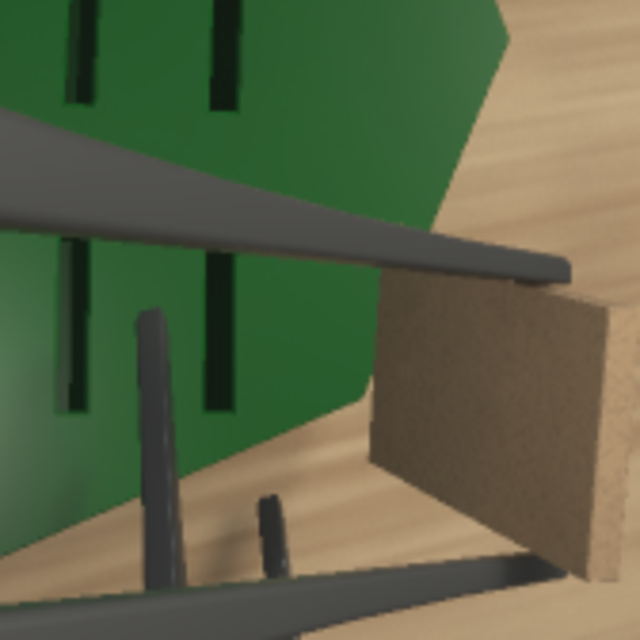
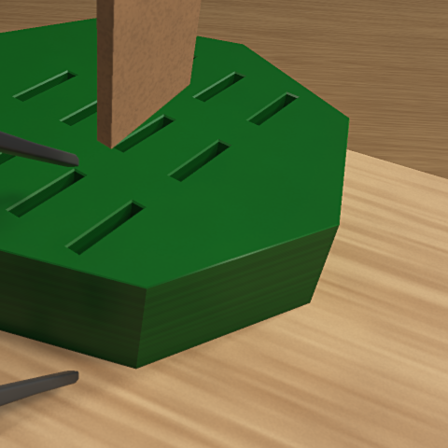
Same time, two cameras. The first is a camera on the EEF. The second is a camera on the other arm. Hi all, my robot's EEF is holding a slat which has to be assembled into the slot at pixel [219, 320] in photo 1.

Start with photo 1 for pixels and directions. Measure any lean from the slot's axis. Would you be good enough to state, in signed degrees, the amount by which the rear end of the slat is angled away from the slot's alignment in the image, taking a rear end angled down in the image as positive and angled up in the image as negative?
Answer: +10°

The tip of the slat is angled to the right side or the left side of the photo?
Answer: It is angled to the left side.

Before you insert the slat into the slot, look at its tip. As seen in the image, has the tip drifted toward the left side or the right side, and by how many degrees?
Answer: The left side, 5 degrees

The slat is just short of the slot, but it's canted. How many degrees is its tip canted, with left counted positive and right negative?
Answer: +5°

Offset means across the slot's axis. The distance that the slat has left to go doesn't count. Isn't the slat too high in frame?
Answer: No

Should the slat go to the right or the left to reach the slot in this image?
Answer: The left

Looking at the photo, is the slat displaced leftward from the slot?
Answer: No
